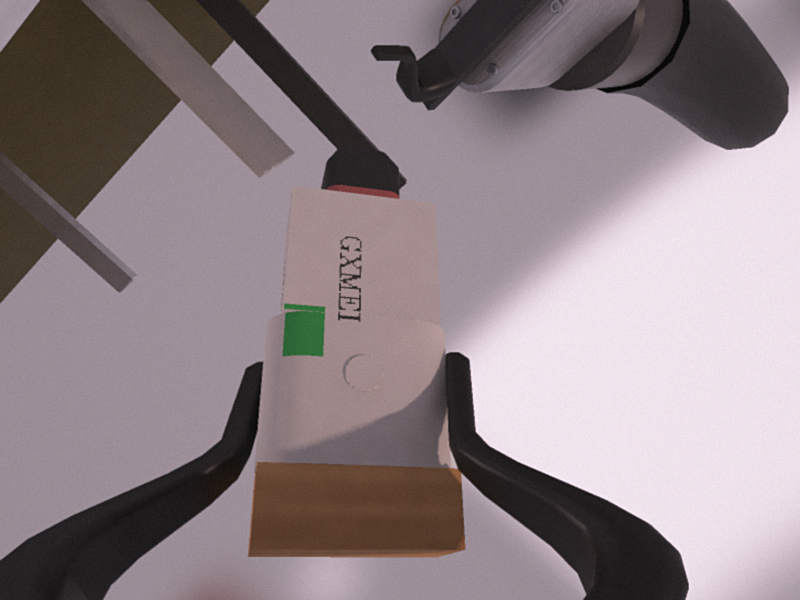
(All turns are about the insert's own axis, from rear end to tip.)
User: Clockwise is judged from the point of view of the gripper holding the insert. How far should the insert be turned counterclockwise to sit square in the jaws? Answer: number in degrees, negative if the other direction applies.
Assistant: 19

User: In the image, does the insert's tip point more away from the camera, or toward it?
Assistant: away

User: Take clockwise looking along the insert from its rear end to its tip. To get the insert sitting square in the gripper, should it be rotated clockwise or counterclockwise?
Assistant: counterclockwise
